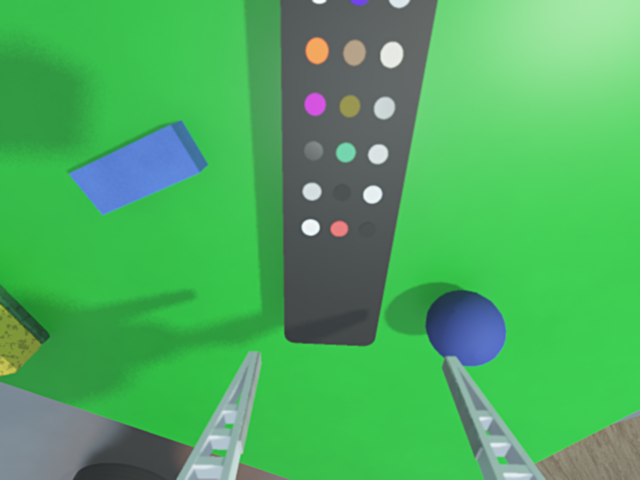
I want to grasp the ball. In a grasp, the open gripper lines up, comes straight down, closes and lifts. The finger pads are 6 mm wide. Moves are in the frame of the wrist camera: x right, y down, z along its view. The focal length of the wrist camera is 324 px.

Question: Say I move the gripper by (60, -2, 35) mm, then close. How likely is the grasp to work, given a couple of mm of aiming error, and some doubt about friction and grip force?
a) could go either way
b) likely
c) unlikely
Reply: a
